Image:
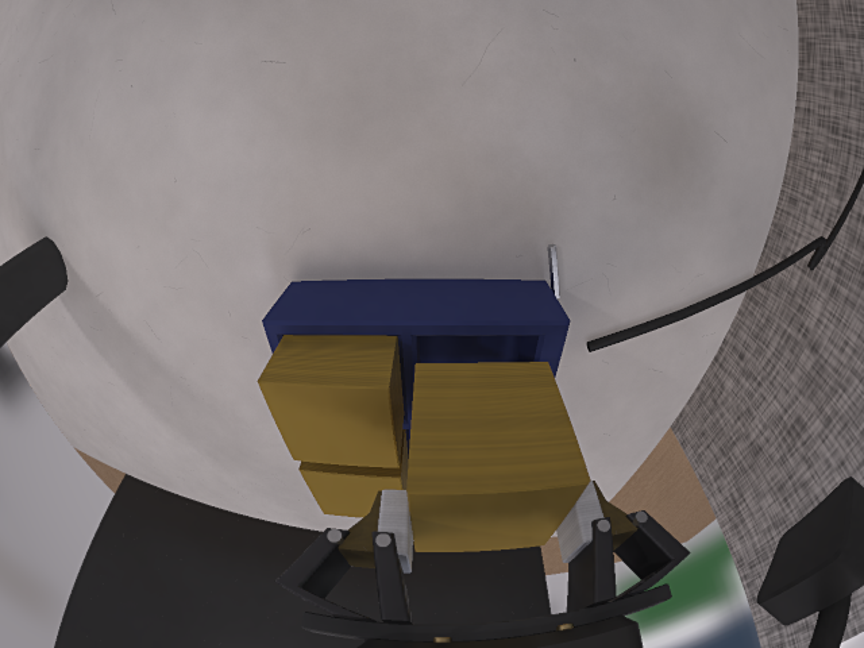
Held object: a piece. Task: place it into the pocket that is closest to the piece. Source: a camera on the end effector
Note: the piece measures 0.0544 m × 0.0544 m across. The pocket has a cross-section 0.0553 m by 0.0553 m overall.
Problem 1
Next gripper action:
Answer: It's lined up and straight, so slide it straight in.
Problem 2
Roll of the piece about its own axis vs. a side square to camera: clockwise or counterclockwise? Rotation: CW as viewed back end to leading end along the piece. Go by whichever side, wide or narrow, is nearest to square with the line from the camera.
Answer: clockwise
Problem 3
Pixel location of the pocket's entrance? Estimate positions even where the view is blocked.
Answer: [475, 384]
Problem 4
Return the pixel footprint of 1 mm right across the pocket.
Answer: 2.1
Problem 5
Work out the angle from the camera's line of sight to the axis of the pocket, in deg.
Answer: 43.8
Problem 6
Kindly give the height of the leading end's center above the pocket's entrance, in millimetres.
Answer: 15
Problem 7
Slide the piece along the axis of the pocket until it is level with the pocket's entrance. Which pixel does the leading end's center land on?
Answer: [474, 385]
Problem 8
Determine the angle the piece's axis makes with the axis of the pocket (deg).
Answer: 0.2
